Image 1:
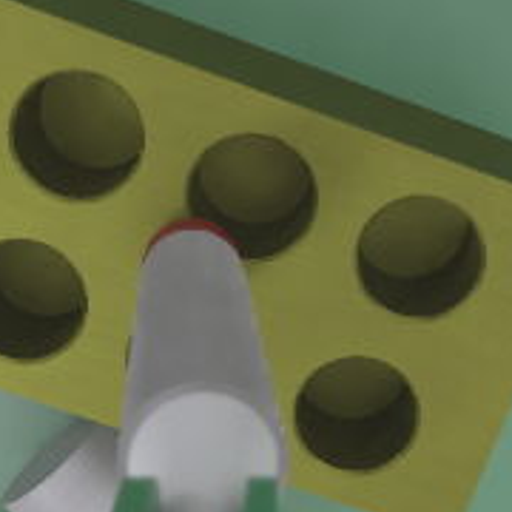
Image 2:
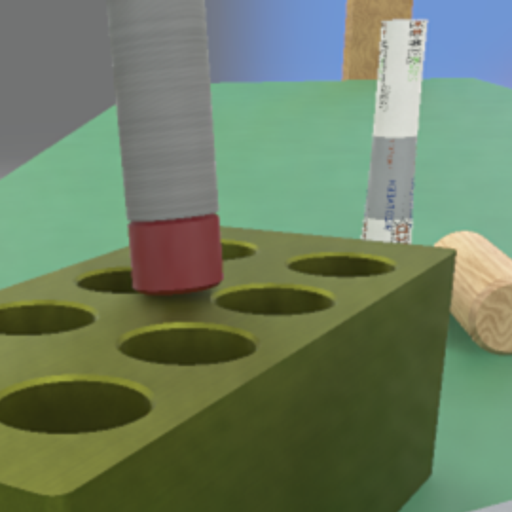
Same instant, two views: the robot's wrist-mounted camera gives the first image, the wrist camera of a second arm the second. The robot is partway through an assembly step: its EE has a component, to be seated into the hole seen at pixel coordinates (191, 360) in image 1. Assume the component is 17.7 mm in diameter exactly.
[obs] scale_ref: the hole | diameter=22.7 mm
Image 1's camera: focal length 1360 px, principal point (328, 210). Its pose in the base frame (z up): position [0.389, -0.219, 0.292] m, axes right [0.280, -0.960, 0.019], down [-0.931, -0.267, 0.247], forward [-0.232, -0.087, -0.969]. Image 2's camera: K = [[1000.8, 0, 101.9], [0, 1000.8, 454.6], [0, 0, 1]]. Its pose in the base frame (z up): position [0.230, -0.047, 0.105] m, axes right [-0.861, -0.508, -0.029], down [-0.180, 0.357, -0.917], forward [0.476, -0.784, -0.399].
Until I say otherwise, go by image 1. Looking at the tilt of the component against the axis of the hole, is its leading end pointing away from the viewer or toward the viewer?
away
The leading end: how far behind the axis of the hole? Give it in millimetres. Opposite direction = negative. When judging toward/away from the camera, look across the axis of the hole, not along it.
-18.1
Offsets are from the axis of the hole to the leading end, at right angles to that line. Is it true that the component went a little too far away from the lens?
No
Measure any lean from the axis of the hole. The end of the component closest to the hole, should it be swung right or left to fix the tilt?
It should be swung right.
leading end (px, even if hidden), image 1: (191, 265)
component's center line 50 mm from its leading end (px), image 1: (195, 330)
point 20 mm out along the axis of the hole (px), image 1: (181, 402)
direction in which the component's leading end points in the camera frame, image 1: [-0.11, -0.15, 0.98]
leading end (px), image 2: (178, 288)
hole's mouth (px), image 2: (273, 298)
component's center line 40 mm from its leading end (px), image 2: (160, 70)
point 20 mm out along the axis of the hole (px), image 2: (278, 191)
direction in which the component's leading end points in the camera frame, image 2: [0.10, 0.95, 0.29]
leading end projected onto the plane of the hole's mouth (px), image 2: (178, 294)
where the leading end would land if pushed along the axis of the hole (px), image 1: (192, 263)
